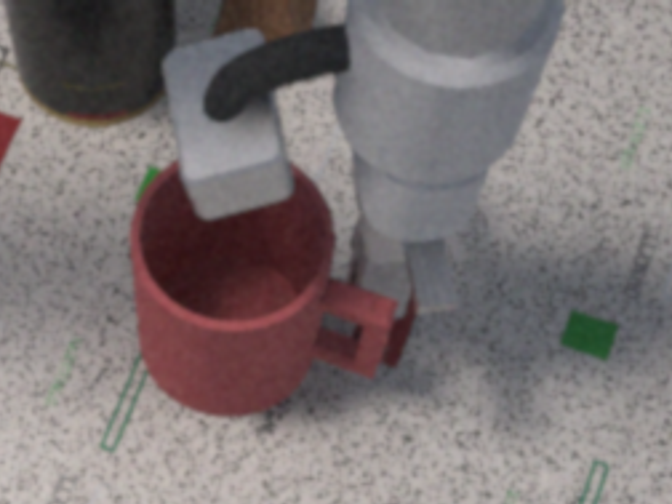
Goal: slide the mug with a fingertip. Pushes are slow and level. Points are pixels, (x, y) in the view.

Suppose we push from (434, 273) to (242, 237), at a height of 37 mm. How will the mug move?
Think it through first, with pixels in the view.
In the view, it goes mostly left.
The center of mass is at (243, 301).
The push's line passes above the center of mass.
Pushing left, above the center of mass, turns it counterclockwise.
Answer: It slides, and turns counterclockwise by about 35° (seen from above).
